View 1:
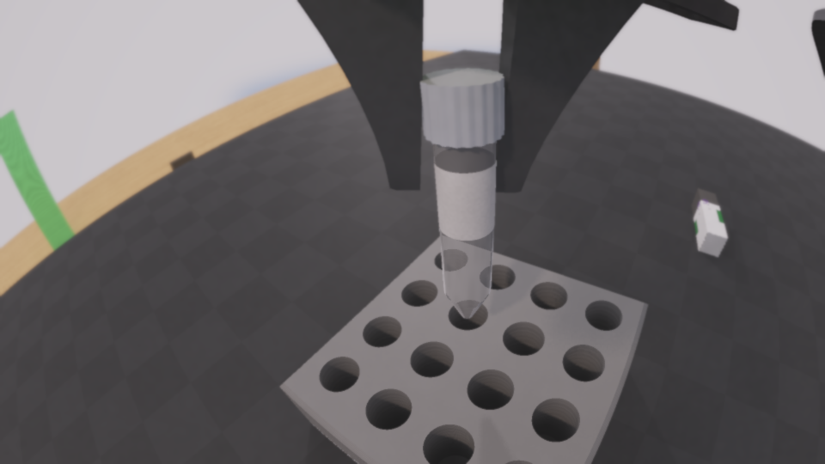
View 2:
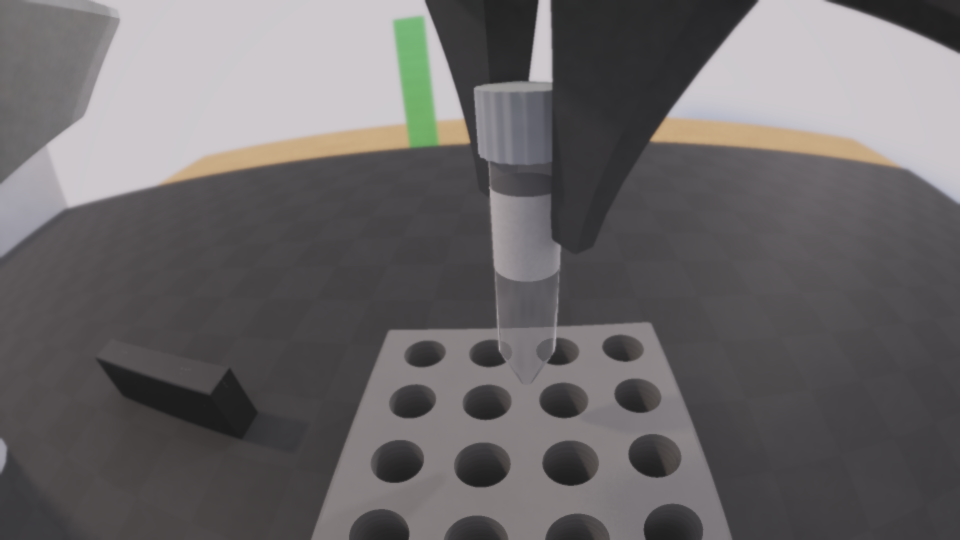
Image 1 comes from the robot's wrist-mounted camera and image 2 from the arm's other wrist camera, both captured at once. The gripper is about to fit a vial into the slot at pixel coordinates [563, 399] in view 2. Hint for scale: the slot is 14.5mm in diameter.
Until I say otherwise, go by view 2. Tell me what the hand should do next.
Swing the vial's rear end 2.8° away from the camera, pivoting on its tip. Shift the vial 10 mm right and 8 mm away from the camera. Then slide it straight in.
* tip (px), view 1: (467, 314)
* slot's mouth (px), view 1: (468, 314)
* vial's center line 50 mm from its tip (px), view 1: (465, 164)
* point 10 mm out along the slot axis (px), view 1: (466, 295)
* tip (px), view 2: (526, 380)
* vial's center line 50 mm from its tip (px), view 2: (525, 190)
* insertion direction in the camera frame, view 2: [0.07, 0.88, 0.48]
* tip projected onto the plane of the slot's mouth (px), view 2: (526, 419)
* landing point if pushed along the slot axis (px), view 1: (469, 343)

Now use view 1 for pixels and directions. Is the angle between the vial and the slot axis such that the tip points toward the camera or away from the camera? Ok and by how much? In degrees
away, 1.1°

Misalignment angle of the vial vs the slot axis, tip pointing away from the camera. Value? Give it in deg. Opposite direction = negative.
1.1

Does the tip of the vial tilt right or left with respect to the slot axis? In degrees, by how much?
left, 2.8°

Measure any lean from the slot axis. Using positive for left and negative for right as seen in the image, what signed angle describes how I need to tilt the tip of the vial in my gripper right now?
-2.8°

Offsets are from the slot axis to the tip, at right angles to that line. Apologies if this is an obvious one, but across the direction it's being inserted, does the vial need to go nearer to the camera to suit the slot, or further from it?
further
